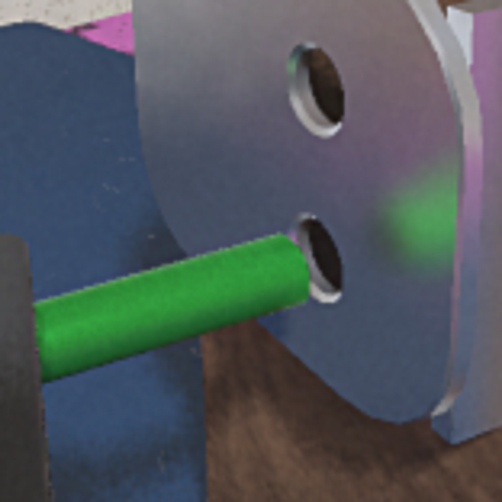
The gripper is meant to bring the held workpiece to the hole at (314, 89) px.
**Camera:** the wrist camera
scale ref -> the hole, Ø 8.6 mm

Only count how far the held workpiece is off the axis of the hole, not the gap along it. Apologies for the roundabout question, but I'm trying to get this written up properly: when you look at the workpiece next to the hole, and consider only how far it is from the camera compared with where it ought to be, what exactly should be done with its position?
Move it closer to the camera

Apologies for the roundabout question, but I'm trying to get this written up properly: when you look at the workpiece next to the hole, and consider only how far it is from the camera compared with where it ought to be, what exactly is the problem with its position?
It's too far from the camera

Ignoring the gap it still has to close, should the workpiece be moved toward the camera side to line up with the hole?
Yes

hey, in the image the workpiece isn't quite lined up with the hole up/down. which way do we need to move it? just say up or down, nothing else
up

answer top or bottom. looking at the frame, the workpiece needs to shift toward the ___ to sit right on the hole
top

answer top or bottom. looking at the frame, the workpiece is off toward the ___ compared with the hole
bottom
